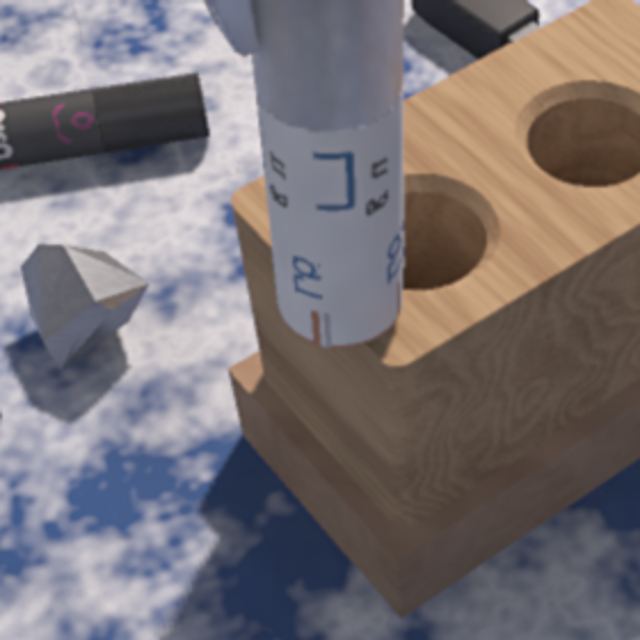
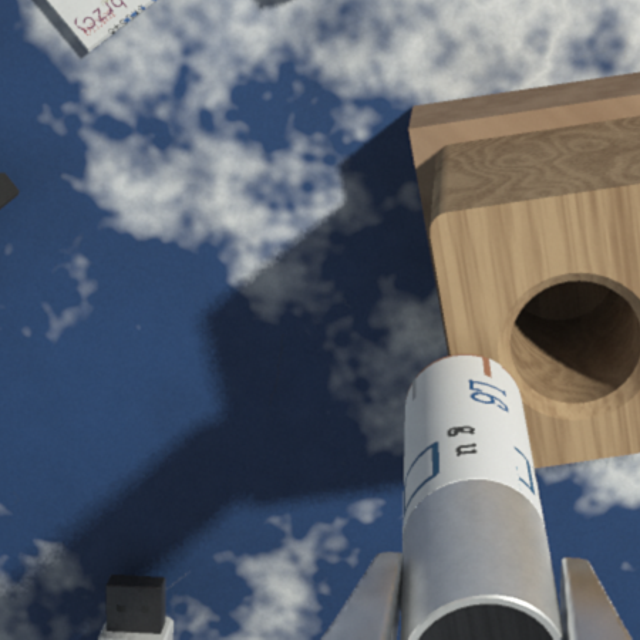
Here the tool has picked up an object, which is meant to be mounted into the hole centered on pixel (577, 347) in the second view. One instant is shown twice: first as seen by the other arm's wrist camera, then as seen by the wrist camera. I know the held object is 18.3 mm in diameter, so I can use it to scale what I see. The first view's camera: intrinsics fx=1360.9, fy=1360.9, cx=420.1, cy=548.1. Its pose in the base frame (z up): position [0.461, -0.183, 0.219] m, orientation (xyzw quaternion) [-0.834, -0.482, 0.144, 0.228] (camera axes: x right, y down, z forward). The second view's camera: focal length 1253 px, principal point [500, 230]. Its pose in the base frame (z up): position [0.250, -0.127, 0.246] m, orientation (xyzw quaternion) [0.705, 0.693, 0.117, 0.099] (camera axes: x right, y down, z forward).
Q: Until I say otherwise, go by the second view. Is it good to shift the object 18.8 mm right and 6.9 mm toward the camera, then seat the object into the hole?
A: No. Tilt the object's rear end 2° left, pivoting on its tip. Then make that move, and guide it straight in.

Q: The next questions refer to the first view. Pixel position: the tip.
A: [340, 301]

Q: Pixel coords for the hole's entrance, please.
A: [419, 230]

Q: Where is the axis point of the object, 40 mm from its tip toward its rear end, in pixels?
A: [329, 78]

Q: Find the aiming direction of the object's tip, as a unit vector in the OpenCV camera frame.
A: [-0.01, 0.53, 0.85]

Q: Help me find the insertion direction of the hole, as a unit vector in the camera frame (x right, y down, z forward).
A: [0.02, 0.52, 0.85]

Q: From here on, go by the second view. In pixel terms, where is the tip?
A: [463, 406]

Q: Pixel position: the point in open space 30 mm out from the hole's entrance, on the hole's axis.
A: [596, 435]

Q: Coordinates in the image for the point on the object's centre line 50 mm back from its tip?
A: [478, 590]

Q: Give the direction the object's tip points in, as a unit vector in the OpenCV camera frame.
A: [-0.06, -0.30, 0.95]

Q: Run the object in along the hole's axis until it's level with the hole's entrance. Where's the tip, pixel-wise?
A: [463, 399]

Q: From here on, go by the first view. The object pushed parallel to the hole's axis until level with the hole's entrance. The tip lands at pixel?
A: [341, 312]
